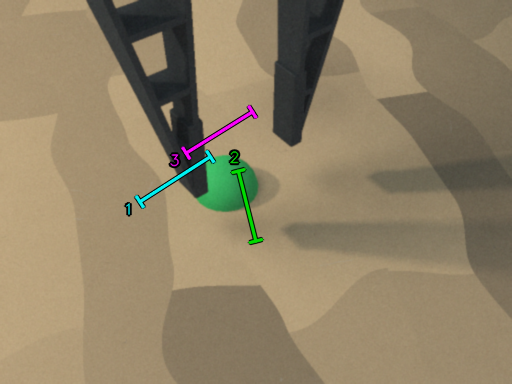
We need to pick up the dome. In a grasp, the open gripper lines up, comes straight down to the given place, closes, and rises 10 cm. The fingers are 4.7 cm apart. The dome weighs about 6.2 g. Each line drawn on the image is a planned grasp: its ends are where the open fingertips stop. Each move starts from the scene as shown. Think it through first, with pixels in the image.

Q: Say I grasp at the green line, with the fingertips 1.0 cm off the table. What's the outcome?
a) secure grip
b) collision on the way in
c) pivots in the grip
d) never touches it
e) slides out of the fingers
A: Open fingertips: (238, 171) and (255, 241)
Way in: a finger hits the dome at (225, 161).
Answer: b

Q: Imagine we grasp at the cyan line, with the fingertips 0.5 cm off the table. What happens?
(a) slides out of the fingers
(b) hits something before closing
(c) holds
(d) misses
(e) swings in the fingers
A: Open fingertips: (139, 201) and (210, 156)
Way in: a finger hits the dome at (219, 157).
Answer: b
